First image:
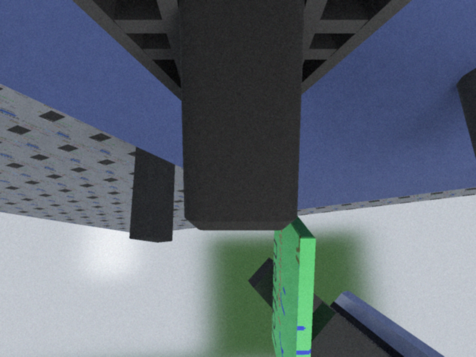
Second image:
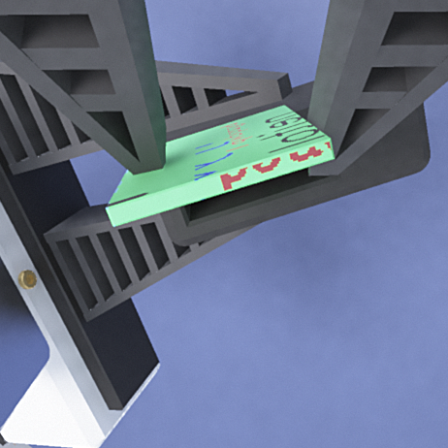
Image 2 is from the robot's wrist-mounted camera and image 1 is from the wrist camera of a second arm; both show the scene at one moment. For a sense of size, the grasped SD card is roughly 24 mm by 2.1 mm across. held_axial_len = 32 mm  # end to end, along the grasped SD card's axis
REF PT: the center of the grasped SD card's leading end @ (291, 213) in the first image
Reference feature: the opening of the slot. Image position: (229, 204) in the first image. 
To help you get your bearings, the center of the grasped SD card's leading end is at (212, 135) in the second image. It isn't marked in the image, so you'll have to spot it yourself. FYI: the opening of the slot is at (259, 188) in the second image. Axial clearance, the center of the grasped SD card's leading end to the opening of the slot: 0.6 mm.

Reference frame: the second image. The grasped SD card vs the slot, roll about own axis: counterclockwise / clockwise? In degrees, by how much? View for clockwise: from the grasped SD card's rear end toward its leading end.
Clockwise, 1°
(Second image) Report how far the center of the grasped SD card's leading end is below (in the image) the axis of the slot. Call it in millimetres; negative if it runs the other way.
-8.8
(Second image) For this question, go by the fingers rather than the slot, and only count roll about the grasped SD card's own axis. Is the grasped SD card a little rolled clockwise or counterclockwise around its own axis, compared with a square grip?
Counterclockwise
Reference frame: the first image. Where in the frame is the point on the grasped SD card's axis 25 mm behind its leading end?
(287, 344)
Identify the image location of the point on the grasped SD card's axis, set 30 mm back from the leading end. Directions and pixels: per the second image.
(218, 179)
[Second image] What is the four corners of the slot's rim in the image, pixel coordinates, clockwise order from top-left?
(182, 202), (331, 153), (336, 175), (189, 222)
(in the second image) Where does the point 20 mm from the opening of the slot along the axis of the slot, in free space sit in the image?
(274, 226)
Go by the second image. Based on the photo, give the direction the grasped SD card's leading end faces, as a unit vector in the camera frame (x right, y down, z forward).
[-0.06, -0.43, 0.90]
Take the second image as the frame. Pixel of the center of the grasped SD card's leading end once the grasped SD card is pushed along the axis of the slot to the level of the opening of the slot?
(212, 134)
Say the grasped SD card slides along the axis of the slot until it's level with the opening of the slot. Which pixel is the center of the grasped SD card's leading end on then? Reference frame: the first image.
(291, 210)
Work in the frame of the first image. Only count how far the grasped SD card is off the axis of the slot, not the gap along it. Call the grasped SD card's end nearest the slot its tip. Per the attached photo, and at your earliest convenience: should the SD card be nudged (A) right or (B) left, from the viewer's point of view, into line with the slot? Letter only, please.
B
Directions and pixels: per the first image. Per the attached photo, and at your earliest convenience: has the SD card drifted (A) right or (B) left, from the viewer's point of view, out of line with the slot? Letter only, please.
A
